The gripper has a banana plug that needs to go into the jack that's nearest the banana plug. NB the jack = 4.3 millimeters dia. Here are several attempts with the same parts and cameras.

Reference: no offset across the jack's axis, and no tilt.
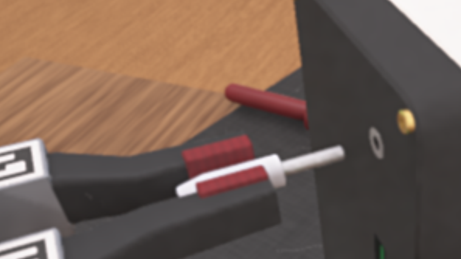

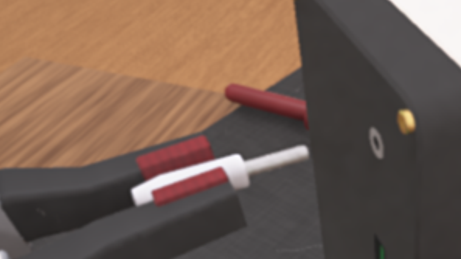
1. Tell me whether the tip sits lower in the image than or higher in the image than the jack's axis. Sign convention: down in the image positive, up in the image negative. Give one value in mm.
-3

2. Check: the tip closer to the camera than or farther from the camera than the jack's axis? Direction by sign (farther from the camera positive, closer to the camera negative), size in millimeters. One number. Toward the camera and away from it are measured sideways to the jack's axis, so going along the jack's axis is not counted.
-2

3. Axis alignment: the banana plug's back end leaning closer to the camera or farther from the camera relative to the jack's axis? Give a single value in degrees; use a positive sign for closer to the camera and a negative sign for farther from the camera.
6

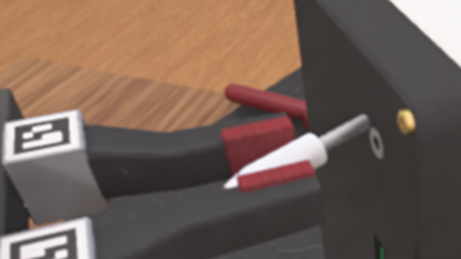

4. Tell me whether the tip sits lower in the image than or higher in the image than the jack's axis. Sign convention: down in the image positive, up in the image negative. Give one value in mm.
-7

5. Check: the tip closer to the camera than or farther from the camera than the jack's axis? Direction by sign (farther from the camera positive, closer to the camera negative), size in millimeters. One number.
-4

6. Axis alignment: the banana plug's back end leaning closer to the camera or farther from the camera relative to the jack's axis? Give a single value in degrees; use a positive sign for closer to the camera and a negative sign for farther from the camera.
16

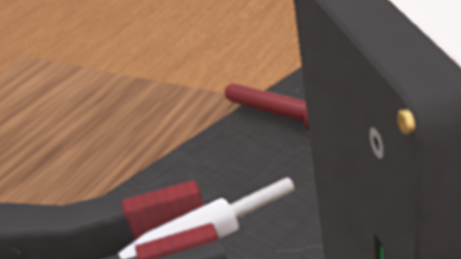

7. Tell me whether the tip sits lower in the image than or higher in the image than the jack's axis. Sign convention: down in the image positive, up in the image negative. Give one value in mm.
4

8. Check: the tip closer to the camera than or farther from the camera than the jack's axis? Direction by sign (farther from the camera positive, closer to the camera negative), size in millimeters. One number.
-6

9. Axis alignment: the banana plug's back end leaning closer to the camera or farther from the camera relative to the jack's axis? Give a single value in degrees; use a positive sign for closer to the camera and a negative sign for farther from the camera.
10

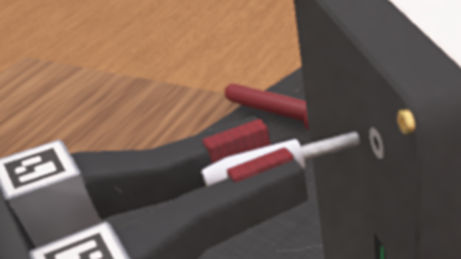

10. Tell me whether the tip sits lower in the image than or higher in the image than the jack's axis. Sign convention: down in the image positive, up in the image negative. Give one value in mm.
-3

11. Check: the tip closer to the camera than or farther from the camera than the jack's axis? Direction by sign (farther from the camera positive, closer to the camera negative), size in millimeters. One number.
7

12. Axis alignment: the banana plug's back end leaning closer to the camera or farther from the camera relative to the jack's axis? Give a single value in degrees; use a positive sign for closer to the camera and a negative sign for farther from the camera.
0

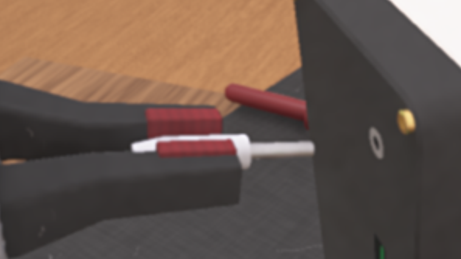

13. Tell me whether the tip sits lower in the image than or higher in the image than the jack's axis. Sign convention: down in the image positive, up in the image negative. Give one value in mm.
-3

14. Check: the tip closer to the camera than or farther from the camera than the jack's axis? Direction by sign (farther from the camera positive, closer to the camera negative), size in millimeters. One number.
-2

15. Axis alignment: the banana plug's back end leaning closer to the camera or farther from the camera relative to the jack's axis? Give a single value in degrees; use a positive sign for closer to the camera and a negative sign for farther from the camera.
8

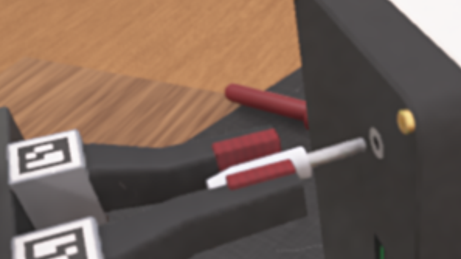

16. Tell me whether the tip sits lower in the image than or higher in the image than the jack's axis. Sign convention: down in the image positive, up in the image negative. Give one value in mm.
-1

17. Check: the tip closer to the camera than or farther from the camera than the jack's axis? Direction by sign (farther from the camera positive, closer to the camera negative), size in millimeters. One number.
3

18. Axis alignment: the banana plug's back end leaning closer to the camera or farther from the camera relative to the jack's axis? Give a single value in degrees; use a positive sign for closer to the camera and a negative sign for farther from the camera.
2
